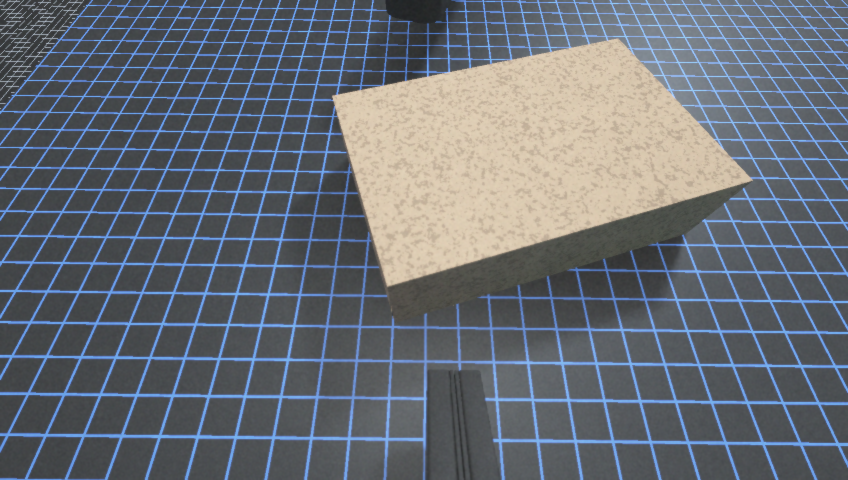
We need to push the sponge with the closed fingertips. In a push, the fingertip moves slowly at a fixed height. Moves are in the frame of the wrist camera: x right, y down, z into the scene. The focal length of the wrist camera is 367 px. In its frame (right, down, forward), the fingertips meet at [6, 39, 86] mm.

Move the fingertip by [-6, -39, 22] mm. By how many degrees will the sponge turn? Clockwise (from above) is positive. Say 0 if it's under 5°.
18

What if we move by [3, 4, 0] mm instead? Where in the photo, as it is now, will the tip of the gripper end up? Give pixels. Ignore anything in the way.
[465, 423]

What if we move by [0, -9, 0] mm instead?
[451, 366]
